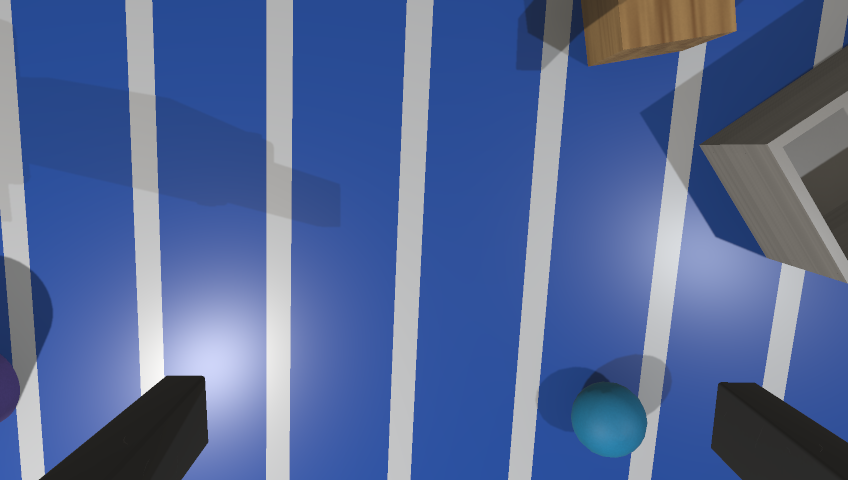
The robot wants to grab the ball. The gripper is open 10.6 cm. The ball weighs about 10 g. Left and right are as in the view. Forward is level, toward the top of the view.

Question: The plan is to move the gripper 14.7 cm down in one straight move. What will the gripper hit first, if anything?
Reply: The table

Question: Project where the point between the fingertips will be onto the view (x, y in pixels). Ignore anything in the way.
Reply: (437, 264)

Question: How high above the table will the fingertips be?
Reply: -1.2 cm
